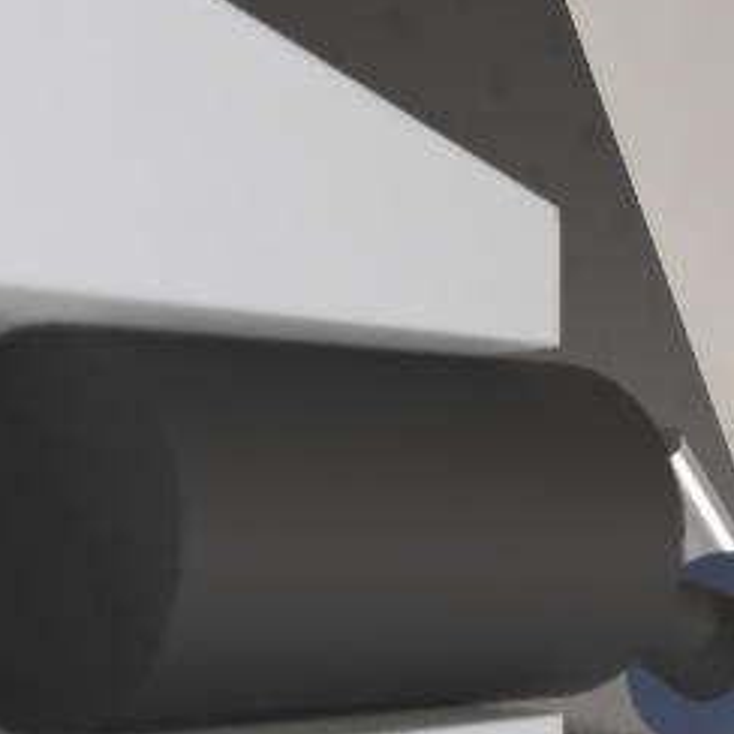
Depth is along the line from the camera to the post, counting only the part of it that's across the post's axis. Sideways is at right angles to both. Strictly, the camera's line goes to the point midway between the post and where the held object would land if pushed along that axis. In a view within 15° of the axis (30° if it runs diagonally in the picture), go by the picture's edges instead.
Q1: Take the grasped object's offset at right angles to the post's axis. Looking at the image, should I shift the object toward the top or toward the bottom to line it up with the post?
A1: Shift it toward the bottom of the image.
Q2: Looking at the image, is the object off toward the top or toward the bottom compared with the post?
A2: It's off toward the top of the image.
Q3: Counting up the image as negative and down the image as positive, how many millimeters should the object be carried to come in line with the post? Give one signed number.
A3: +1 mm
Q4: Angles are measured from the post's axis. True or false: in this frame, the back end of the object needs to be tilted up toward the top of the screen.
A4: True
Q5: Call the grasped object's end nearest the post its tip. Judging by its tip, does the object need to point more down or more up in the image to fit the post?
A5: down
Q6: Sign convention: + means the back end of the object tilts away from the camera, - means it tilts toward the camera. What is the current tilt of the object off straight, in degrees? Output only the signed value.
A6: -9
